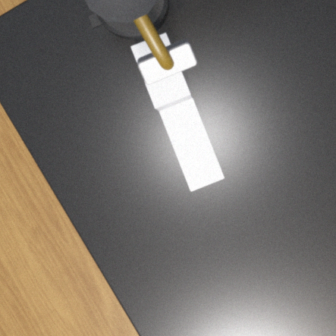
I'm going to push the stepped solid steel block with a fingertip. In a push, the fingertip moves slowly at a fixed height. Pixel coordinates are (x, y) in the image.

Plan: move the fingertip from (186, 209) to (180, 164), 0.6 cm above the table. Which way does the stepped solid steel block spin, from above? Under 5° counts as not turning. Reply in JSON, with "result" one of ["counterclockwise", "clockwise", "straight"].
{"result": "straight"}
